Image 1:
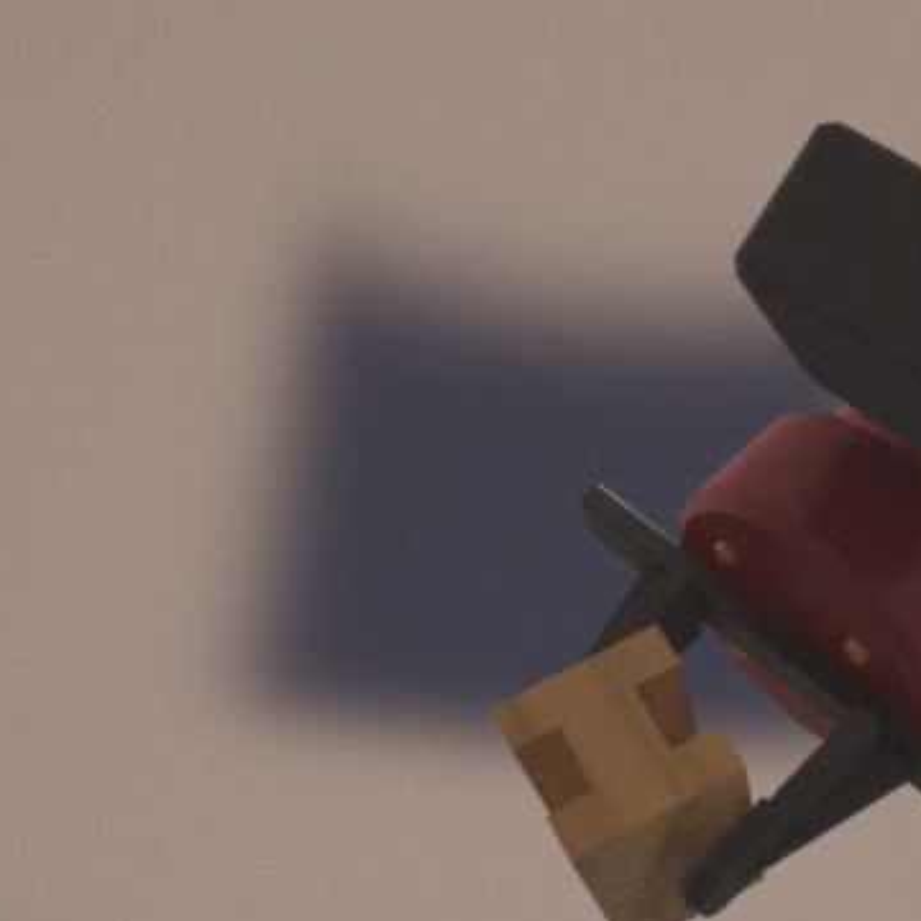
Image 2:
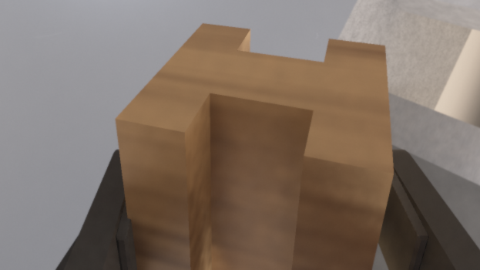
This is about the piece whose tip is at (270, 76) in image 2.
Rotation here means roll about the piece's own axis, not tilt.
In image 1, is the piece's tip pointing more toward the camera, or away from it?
toward
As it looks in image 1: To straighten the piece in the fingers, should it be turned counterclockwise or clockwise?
counterclockwise
